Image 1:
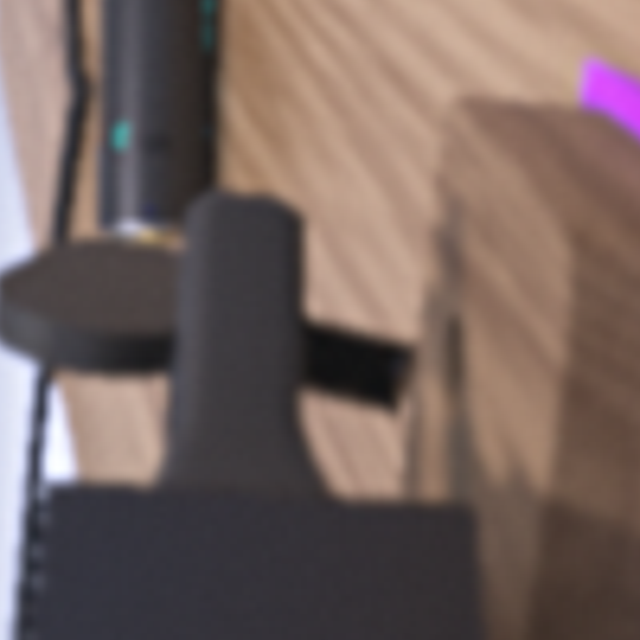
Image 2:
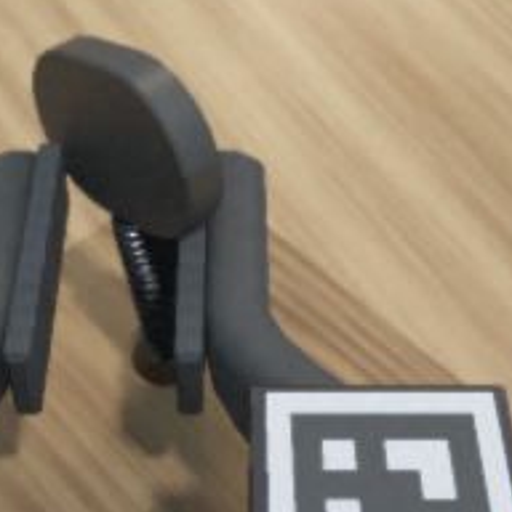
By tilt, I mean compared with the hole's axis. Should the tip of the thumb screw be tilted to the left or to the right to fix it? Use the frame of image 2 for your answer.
The tip should be tilted to the left.
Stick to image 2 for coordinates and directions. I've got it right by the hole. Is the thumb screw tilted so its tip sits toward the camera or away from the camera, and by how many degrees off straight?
Tip toward the camera, 18.7°
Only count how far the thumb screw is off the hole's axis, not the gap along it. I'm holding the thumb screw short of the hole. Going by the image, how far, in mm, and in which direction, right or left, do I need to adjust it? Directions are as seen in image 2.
1 mm, left
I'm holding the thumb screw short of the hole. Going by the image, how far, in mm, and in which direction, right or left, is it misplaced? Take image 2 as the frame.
1 mm, right
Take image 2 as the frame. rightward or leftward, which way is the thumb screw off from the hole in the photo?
rightward
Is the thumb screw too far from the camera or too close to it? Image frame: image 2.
Too close to the camera, by 2 mm.
